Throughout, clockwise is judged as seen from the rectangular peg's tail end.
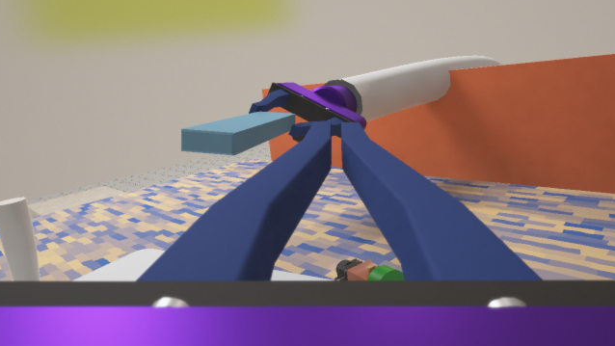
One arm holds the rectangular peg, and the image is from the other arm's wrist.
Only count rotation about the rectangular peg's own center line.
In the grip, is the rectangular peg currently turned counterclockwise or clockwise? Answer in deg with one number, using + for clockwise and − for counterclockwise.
22
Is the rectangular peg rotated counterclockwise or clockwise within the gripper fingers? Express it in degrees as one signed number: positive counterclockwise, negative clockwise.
-22
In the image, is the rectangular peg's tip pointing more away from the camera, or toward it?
Toward
